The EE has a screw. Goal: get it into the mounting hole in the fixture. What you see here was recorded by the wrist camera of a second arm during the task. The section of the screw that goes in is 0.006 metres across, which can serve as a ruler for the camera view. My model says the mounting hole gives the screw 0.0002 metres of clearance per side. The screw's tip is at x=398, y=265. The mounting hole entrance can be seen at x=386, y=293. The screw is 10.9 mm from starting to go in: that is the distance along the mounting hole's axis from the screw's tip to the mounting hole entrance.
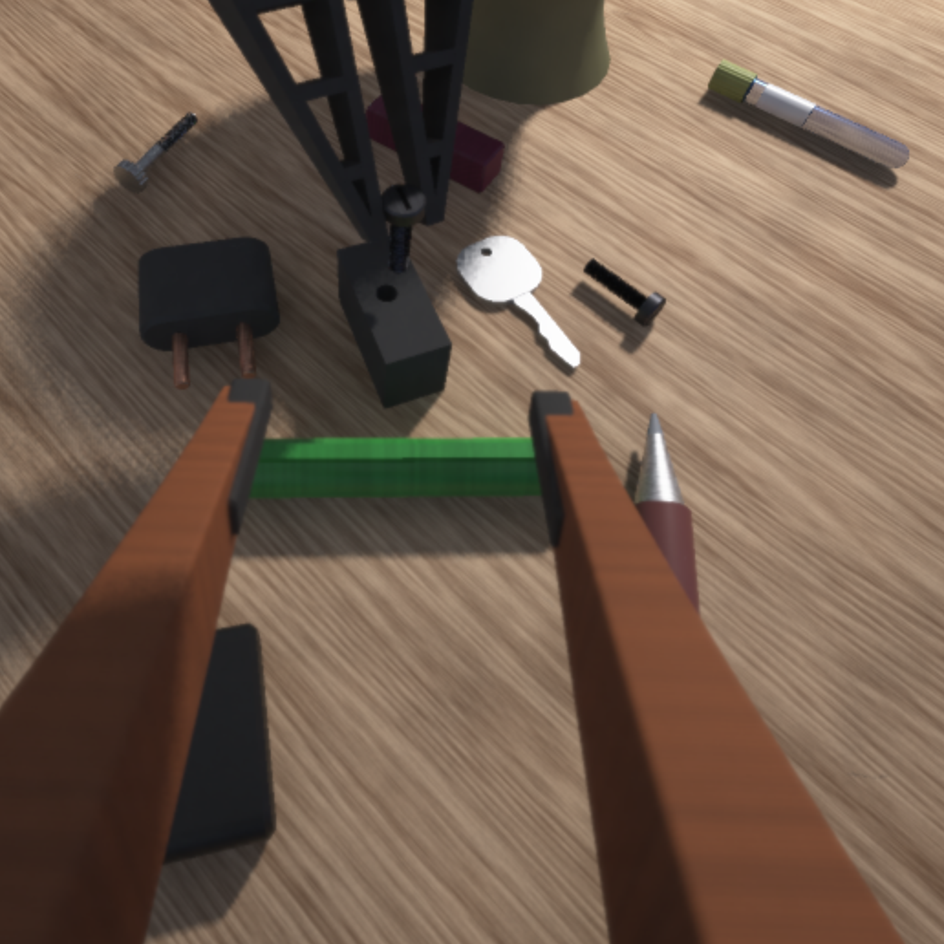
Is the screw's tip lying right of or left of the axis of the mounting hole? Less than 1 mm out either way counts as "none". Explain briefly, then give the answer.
Tip at x=398, y=265, mounting hole at x=386, y=293
Gap along the axis ≈ 10.9 mm
Pushed straight in, it lands at x=396, y=289
Its miss has a component of 9.7 px right
Scale that way ≈ 3.45 px/mm
Offset = 9.7 / 3.45 = 2.8 mm
So: Right
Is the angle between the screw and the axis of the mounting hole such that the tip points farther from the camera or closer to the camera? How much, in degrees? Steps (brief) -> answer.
If it were straight, the screw would be seen about 39° from end-on
It's seen about 38° from end-on
Its rear end leans 39 - 38 = 1° closer to the camera, so its tip points farther from the camera
So: Farther, 1°
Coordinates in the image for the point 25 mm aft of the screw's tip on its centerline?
x=403, y=204
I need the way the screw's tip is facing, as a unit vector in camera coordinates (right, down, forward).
[-0.06, 0.56, 0.83]
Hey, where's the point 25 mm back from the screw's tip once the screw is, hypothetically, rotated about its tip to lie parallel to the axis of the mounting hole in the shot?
x=401, y=202
